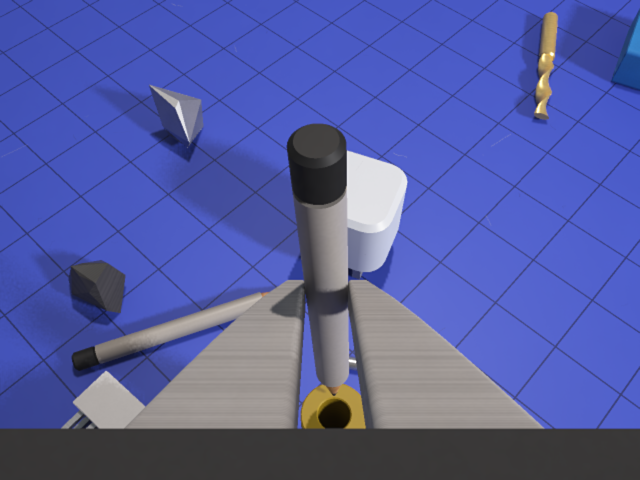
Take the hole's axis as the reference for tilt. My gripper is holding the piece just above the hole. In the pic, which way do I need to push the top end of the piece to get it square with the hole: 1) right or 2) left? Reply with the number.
1
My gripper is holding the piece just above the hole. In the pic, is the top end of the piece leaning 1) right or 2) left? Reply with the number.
2
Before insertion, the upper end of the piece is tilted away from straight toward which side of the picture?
Left
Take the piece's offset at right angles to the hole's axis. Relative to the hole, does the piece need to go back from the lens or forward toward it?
Forward toward the lens, 5 mm.
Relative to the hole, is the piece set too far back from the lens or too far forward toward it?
Too far back from the lens, 5 mm.
